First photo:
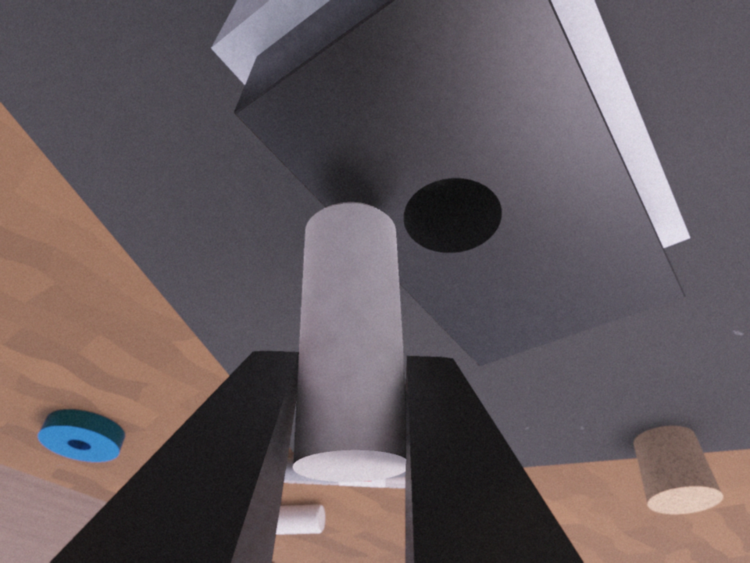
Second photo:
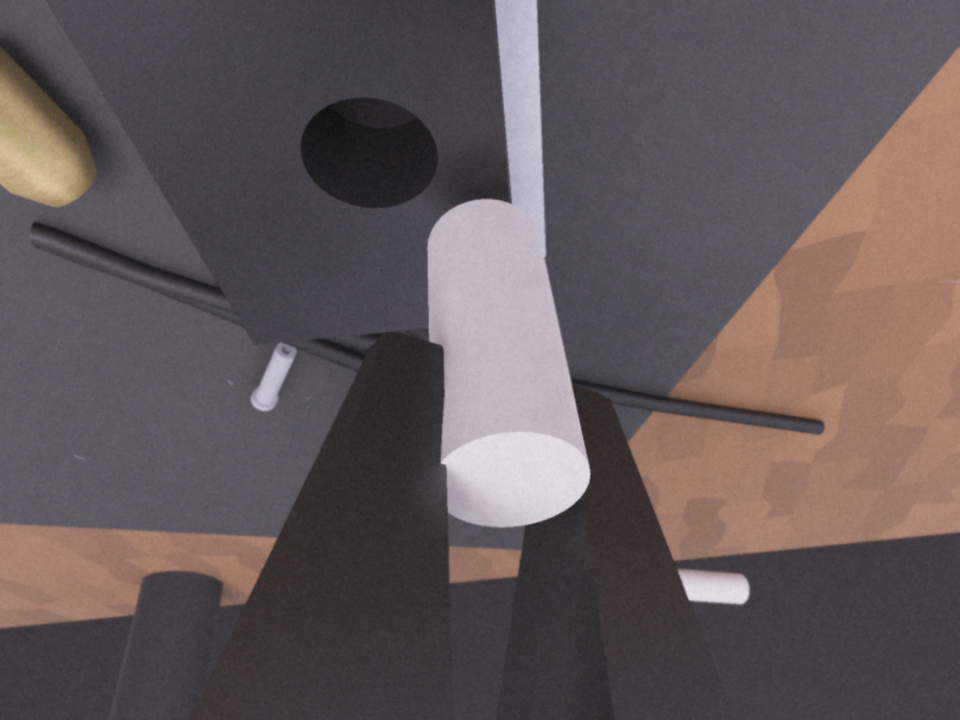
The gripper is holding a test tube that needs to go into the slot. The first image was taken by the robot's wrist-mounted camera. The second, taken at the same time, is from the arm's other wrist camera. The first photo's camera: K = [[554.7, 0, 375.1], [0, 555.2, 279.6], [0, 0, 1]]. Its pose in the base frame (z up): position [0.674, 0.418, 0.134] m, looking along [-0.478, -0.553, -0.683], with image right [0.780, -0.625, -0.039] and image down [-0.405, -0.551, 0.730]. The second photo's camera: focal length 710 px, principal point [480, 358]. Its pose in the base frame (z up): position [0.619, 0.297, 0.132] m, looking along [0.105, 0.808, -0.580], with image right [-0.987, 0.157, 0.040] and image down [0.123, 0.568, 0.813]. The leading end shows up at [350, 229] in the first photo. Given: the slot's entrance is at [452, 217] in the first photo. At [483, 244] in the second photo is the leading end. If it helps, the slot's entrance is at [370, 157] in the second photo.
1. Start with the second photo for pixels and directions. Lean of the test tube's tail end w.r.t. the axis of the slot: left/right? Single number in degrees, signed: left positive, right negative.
-1
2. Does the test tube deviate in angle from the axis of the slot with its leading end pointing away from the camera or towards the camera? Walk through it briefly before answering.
If it were straight, the test tube would be seen about 45° from end-on
It's seen about 35° from end-on
Its tail end leans 45 - 35 = 10° towards the camera, so its leading end points away from the camera
Answer: away
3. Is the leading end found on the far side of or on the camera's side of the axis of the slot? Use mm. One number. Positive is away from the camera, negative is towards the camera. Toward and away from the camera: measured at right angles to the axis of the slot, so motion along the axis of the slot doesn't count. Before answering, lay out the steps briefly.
The second photo: leading end at [483, 244], slot at [370, 157]
The first photo: leading end at [350, 229], slot at [452, 217]
Let g be the gap along the axis, d the offset away from the second photo's camera, and s the offset to the right in the second photo
s ≈ 16.0 mm
In the second photo it looks 10.2 mm out along the axis: 0.63 g + 0.77 d - 0.1 s = 10.2
In the first photo it looks 0.2 mm out along the axis: 0.65 g - 0.73 d + 0.22 s = 0.2
Solving: g = 6.3 mm, d = 10.2 mm
Answer: +10.2
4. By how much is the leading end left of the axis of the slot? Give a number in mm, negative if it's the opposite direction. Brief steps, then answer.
Leading end at [483, 244], slot at [370, 157]
Gap along the axis ≈ 6.2 mm
Pushed straight in, it lands at [481, 214]
Its miss has a component of 111.9 px right
Scale that way ≈ 7.01 px/mm
Offset = 111.9 / 7.01 = 16.0 mm
Answer: -16.0
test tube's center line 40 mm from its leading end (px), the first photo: [351, 452]
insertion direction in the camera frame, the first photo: [0.04, -0.73, 0.68]
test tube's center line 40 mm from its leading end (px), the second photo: [509, 467]
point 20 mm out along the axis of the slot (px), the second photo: [361, 265]
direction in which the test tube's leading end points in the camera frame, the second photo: [-0.06, -0.70, 0.72]
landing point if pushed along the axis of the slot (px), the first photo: [353, 207]
